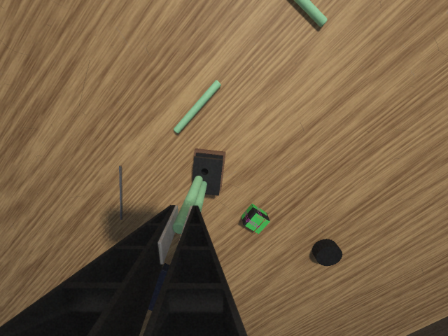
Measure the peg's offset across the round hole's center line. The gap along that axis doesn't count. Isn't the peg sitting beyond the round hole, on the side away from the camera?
No
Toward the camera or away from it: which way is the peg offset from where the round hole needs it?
Toward
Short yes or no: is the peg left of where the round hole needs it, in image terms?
Yes
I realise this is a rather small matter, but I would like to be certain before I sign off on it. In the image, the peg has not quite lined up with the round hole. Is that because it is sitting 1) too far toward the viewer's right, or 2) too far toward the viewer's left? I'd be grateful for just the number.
2
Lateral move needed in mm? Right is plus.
3.5 mm
